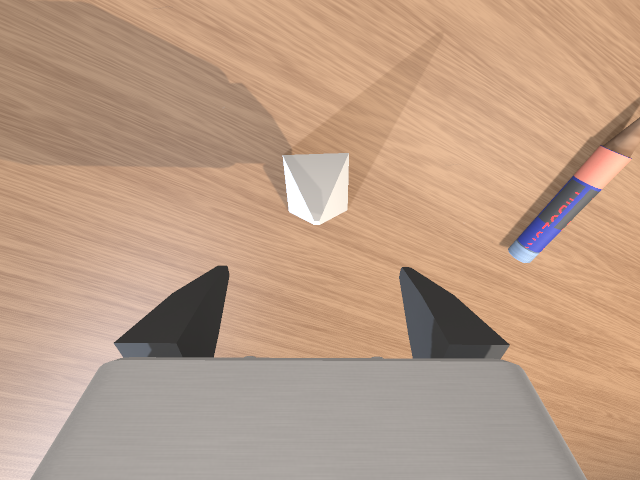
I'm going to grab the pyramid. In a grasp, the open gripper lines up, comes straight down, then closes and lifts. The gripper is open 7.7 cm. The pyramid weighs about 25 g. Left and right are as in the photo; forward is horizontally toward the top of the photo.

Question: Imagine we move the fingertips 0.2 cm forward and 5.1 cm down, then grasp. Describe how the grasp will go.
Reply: It's held firmly, and lifts cleanly.

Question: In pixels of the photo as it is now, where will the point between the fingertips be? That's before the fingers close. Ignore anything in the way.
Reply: (314, 207)

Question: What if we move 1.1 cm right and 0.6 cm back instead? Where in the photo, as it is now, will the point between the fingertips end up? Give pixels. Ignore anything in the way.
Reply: (339, 280)

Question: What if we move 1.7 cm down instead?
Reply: (314, 247)

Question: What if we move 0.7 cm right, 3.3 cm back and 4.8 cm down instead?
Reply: (326, 257)

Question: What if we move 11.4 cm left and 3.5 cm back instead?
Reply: (95, 321)
